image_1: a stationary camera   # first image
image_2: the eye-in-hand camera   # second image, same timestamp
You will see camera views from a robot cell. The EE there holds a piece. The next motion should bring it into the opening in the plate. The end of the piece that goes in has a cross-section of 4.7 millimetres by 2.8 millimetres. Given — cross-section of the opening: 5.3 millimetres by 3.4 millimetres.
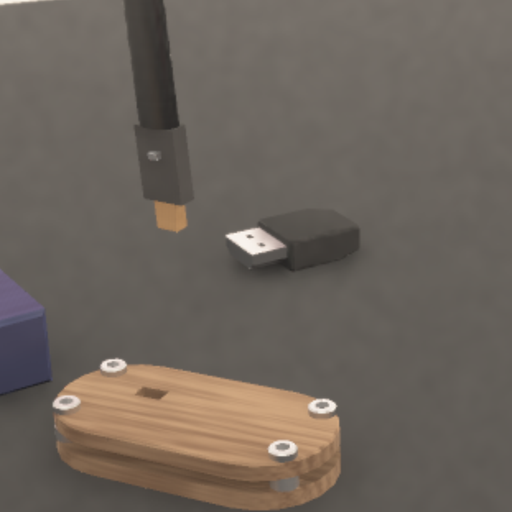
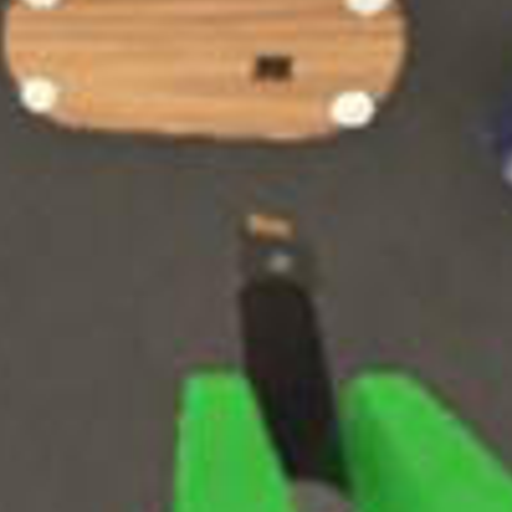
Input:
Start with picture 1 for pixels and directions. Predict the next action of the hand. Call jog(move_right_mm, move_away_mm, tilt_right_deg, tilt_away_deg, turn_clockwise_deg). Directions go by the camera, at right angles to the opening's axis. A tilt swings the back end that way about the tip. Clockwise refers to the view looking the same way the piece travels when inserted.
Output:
jog(-6.1, -9.0, 3, 1, -10)
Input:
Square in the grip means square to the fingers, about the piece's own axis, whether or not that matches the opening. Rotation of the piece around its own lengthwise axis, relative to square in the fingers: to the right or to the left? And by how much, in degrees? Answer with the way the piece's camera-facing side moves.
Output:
Can't tell exactly from this view: somewhere between 27 deg left and 3 deg right. A closer look or another angle would help.
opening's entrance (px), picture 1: (151, 392)
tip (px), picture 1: (172, 227)
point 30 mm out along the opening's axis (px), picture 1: (138, 239)
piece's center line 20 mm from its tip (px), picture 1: (159, 123)
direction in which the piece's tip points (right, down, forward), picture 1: [0.09, 0.92, 0.38]
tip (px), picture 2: (266, 228)
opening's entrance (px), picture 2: (272, 69)
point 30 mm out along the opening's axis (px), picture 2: (278, 152)
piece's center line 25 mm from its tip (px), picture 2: (279, 321)
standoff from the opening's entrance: 28.3 mm
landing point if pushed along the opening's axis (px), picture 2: (262, 142)
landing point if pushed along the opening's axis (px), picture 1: (182, 367)
